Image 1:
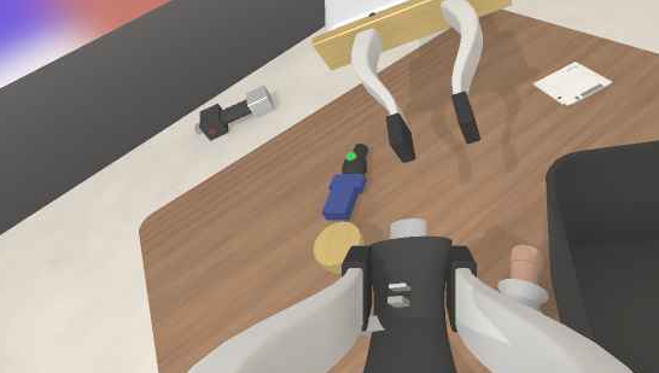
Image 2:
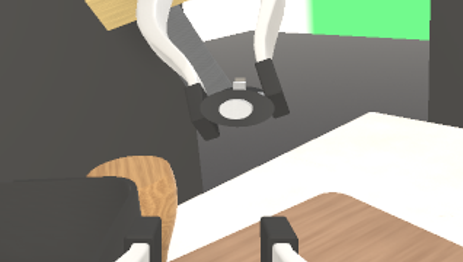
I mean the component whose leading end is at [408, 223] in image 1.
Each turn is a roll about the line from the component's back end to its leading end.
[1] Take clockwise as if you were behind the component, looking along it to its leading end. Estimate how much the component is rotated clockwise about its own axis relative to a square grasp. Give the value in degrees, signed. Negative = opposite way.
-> -19
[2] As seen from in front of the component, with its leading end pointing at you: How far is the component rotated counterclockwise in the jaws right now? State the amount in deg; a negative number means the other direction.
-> -19
